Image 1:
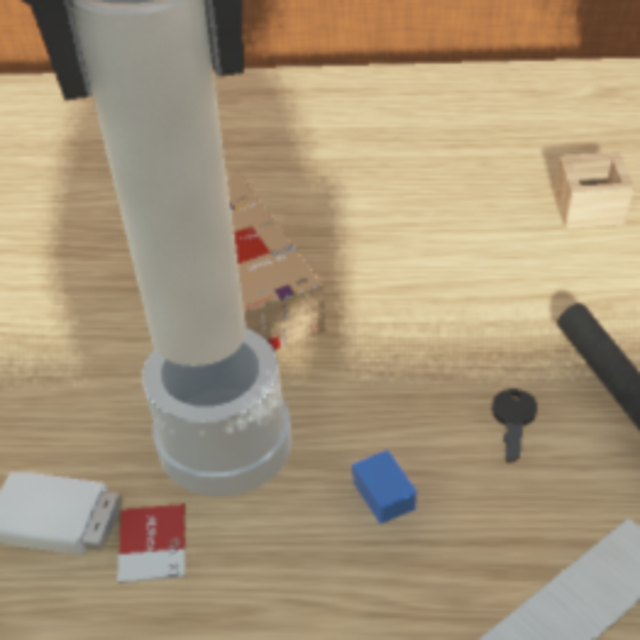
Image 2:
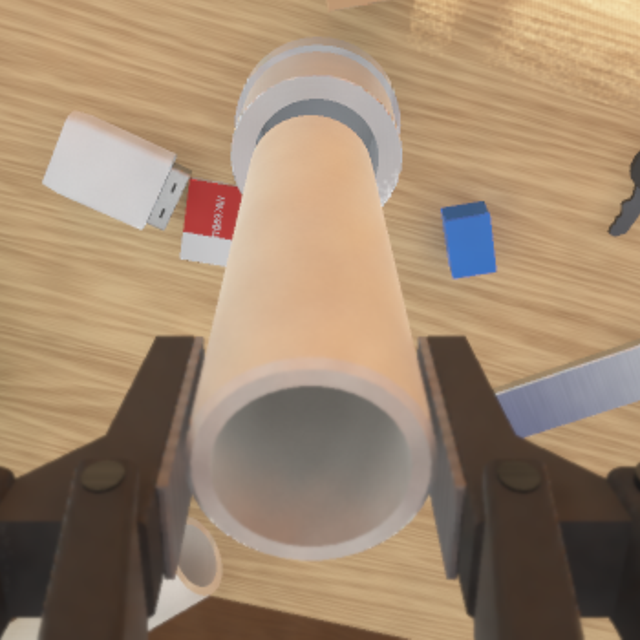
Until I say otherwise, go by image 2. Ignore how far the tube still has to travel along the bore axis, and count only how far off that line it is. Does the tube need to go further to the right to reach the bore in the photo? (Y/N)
Y
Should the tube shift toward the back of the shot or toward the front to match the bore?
Toward the back
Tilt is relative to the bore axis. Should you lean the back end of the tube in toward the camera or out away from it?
away
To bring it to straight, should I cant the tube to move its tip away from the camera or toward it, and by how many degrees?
Tip toward the camera, 2°
